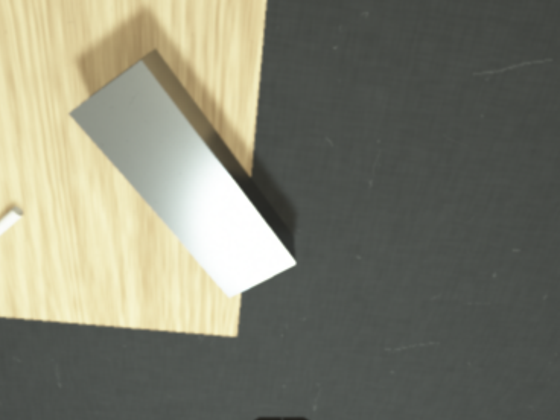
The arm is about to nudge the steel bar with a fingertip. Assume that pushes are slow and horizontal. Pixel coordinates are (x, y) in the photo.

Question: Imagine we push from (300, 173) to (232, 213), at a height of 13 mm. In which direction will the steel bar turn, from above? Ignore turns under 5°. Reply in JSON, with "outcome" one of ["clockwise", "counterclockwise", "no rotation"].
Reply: {"outcome": "clockwise"}
